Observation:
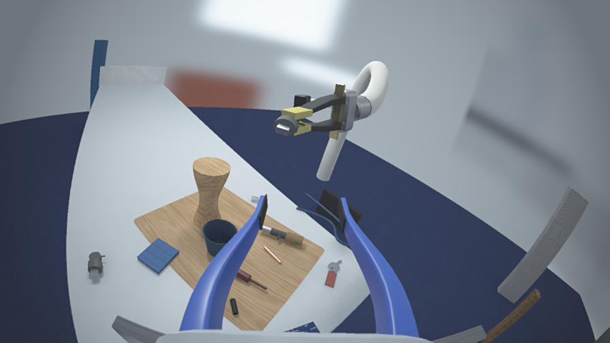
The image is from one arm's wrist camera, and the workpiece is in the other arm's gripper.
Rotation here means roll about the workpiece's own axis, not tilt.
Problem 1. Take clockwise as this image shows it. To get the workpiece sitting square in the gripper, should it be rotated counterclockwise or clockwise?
counterclockwise
